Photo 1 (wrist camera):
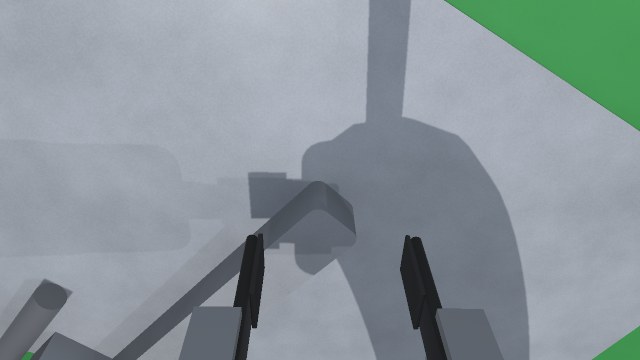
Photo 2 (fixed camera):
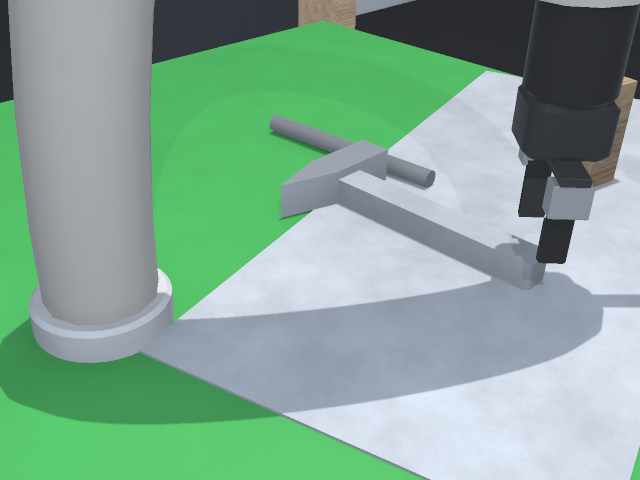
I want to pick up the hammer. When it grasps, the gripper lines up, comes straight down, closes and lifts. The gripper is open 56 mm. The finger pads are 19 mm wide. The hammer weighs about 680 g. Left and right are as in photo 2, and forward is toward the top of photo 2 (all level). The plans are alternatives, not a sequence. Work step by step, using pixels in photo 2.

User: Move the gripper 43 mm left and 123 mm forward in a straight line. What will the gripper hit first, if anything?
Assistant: Path of the gripper's tip: (540, 237) to (451, 160)
Height above the table: 37 mm to 37 mm
Nothing is in the way.
Answer: Nothing

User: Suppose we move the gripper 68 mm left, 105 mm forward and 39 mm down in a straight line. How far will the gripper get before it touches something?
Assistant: Path of the gripper's tip: (540, 237) to (420, 211)
Height above the table: 37 mm to -2 mm
After 52 mm, a finger hits the hammer at (505, 246).
Answer: About 52 mm

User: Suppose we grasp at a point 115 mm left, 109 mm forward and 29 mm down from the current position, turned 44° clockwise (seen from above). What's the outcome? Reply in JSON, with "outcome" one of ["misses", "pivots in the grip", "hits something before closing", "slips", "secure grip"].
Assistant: Open fingertips: (341, 208) and (386, 187)
Their height above the table: 8 mm
Way in: clear.
The fingers overlap it by 14 mm from their tips.
Width at the pads: 26 mm
Once gripped, the pads press on it head-on.
Weight: about 680 g
Center of mass: (347, 179), 24 mm horizontally from the middle of where it's gripped
The pads can hold that.
Answer: {"outcome": "secure grip"}
